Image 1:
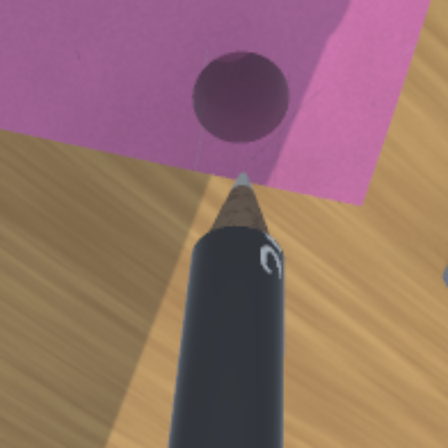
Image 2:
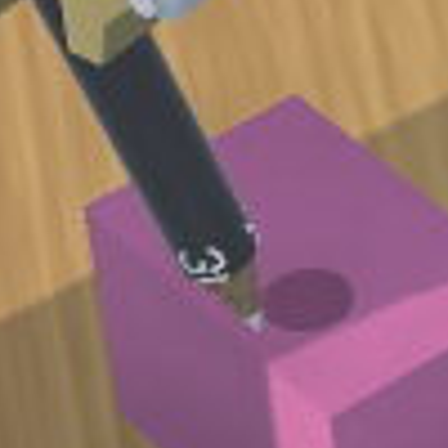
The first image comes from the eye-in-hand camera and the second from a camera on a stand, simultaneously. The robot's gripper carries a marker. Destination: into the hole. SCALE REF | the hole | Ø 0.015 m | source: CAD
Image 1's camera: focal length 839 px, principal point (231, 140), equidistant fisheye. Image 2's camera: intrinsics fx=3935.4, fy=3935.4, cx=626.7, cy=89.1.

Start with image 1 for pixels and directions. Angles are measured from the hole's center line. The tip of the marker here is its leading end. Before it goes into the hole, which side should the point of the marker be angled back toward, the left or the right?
It should be angled back toward the left.

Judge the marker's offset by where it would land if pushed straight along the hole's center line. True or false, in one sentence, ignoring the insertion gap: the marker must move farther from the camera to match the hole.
False, it must not move farther from the camera.

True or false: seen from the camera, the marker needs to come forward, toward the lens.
True

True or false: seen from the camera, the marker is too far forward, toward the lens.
False

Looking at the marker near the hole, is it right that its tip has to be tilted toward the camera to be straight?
No

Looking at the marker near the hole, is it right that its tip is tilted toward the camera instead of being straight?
Yes

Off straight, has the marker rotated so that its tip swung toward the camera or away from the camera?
Toward the camera
